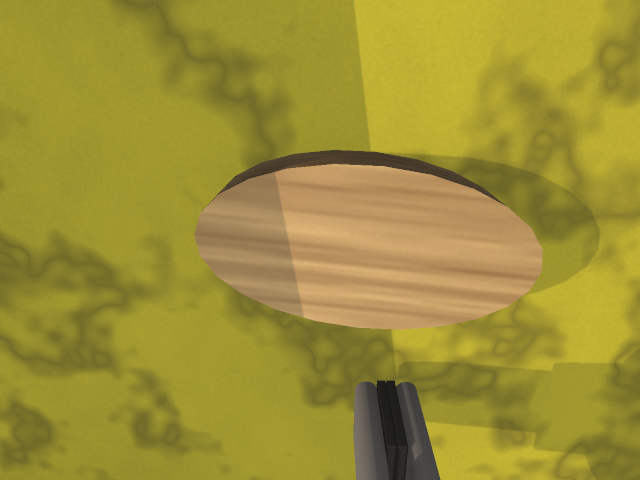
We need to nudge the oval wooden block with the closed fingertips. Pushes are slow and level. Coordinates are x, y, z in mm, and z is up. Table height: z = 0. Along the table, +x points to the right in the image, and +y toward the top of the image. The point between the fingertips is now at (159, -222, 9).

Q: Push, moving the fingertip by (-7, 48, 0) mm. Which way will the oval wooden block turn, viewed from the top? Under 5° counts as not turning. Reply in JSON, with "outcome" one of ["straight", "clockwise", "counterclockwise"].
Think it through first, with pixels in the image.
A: The push goes from (383, 410) to (362, 245).
In the image, it goes mostly up.
The center of mass is at (366, 239).
The push's line passes through the center of mass.
Pushing up, through the center of mass, slides it with almost no turn.
Answer: {"outcome": "straight"}
